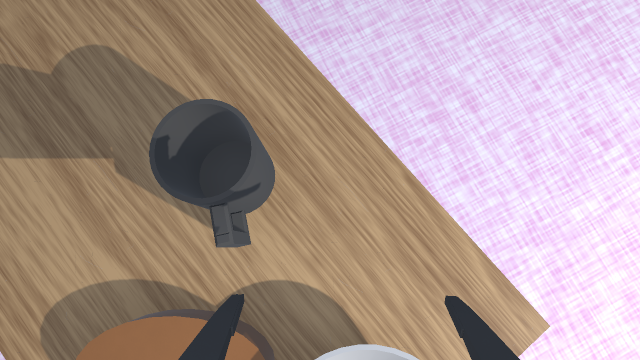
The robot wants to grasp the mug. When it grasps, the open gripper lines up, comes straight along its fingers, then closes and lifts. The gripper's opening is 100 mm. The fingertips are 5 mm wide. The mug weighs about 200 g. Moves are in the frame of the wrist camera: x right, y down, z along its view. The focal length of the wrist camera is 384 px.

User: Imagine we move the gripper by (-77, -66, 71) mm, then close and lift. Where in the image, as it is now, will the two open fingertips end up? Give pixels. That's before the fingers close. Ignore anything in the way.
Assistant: (152, 169) and (298, 169)

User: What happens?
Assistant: It's held firmly, and lifts cleanly.

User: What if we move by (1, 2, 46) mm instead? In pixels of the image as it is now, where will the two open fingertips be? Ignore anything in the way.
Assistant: (260, 278) and (422, 280)

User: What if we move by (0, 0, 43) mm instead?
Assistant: (258, 275) and (421, 277)
